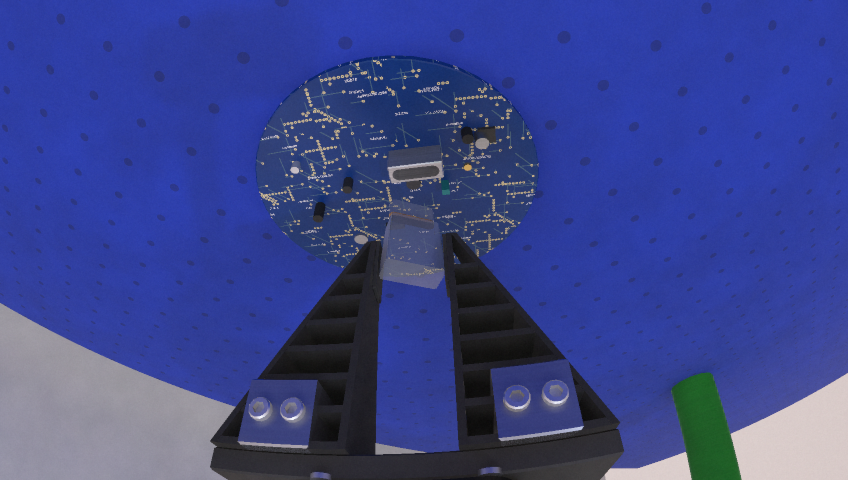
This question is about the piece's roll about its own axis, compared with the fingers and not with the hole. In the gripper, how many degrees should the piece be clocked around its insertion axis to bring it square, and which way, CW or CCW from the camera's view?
26° CCW
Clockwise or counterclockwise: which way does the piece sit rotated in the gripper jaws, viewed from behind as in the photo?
Clockwise
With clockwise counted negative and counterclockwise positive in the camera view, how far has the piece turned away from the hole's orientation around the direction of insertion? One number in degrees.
-26°
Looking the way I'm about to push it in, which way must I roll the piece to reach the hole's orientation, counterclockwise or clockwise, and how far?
Counterclockwise, 26°.
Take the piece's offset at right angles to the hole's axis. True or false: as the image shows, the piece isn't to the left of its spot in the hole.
False
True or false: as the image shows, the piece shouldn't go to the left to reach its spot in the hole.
True
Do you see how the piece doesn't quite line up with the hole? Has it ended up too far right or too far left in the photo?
It's ended up too far left.
